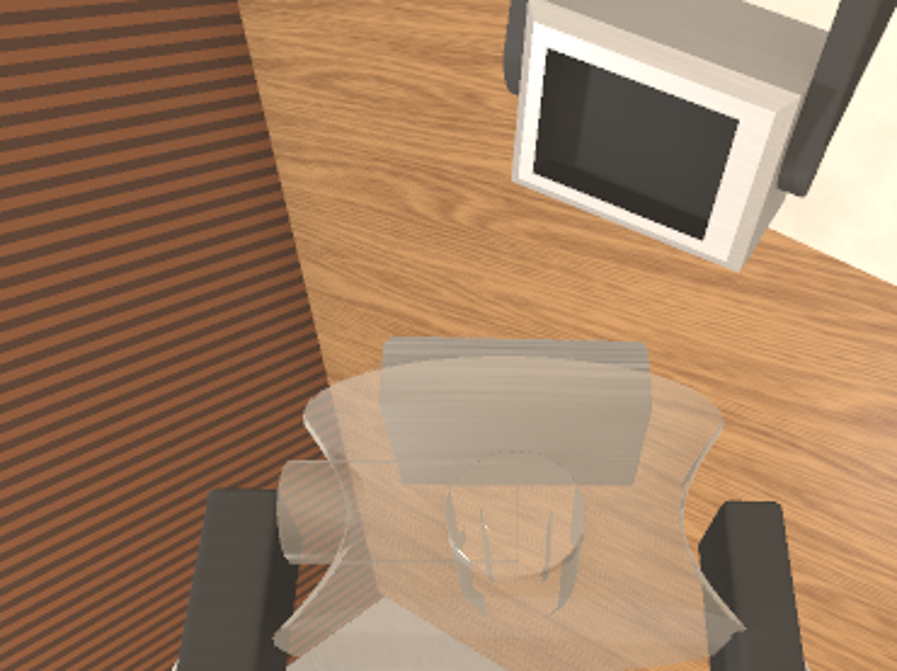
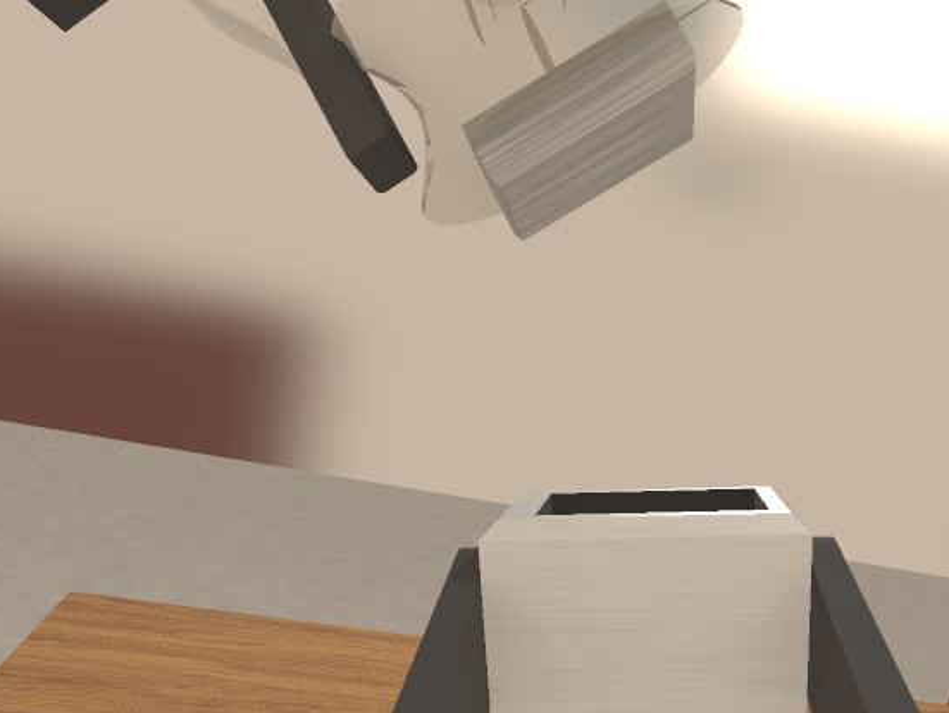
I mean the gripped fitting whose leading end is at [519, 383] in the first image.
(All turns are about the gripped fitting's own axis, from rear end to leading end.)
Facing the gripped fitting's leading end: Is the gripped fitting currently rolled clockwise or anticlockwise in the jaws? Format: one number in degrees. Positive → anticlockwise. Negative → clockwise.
-2.7
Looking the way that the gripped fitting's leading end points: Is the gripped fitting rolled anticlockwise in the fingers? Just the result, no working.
yes
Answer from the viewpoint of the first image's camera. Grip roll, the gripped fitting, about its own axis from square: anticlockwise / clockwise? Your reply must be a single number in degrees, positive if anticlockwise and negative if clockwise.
2.7
